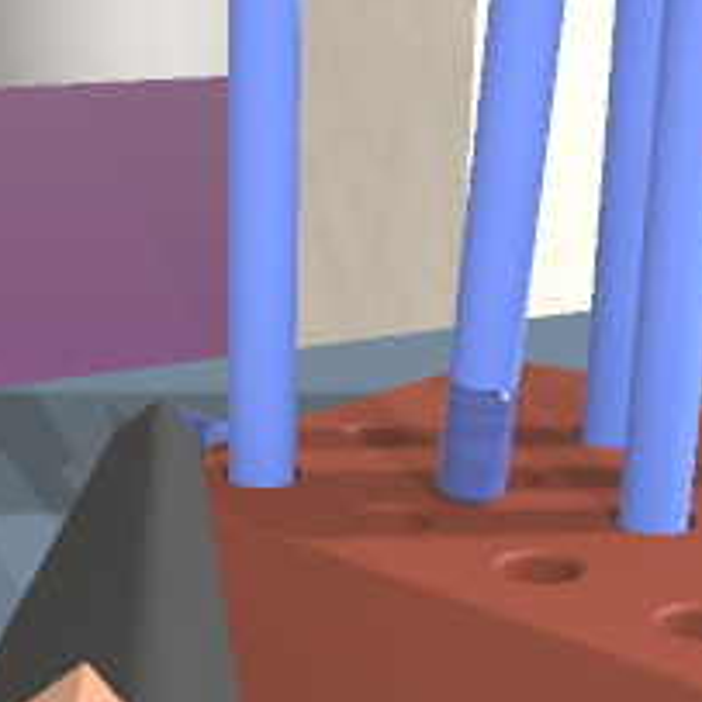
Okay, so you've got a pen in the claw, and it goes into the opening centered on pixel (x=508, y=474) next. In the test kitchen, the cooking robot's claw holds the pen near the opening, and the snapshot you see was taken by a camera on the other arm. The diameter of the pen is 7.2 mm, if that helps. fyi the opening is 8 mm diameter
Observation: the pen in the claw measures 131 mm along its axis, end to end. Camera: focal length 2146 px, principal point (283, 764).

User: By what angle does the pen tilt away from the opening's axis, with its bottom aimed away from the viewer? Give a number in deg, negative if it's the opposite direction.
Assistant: 3
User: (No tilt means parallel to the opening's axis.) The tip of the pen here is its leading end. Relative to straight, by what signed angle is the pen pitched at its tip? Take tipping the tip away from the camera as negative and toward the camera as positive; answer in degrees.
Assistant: -3°
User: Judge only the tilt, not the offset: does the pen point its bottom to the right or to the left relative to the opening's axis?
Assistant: left
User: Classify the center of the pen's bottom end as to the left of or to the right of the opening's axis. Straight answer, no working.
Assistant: left
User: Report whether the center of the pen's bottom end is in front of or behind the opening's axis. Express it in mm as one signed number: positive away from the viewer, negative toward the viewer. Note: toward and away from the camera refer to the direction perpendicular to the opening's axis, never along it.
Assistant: -8.2
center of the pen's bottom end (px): (469, 495)
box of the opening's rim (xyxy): [472, 462, 545, 486]
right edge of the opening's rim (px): (545, 476)
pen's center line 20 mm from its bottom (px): (490, 314)
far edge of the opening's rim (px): (509, 462)
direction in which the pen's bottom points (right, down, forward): [-0.06, 0.86, 0.50]
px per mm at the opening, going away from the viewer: 3.0
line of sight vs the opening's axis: 71°
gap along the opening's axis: 0.4 mm
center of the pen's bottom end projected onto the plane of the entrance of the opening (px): (469, 498)
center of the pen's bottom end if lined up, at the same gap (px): (508, 471)
